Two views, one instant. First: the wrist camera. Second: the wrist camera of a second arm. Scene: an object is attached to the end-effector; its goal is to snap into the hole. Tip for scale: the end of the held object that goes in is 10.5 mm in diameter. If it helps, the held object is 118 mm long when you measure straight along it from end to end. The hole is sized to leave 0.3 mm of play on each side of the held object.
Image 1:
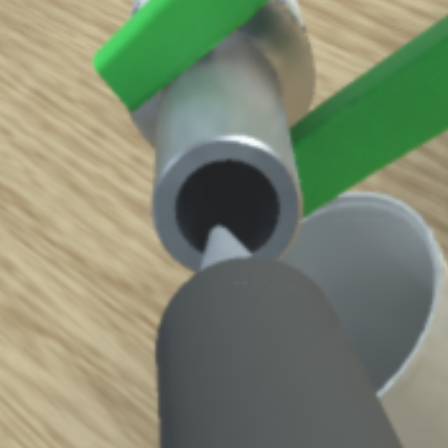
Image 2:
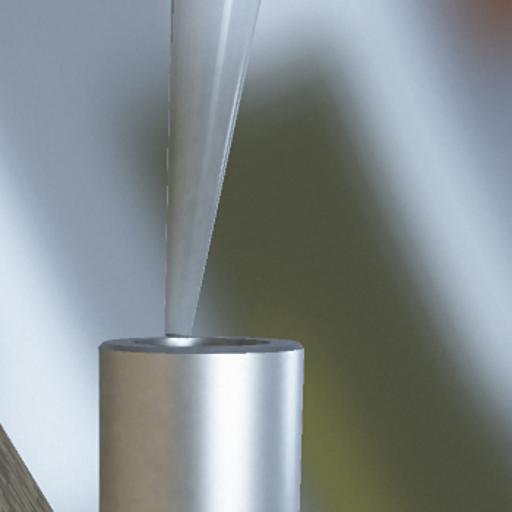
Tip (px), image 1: [219, 236]
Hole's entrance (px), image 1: [227, 209]
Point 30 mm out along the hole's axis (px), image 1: [234, 317]
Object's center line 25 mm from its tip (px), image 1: [232, 287]
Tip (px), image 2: [177, 336]
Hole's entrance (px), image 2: [200, 341]
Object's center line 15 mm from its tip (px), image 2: [199, 143]
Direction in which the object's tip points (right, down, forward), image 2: [-0.09, 0.96, 0.28]
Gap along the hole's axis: 0.3 mm
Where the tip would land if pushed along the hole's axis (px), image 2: [177, 340]
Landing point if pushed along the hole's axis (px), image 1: [219, 235]
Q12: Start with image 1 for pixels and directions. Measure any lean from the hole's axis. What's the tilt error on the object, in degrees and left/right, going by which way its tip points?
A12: 2° left
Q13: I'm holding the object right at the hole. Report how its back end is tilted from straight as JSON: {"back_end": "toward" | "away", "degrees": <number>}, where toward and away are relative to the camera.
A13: {"back_end": "toward", "degrees": 9}
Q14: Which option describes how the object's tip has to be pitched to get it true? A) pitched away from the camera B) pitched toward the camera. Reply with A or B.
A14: B
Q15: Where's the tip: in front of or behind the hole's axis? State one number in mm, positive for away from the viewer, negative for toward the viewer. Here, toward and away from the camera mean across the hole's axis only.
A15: 2.8
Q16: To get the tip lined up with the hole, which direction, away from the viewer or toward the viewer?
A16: Toward
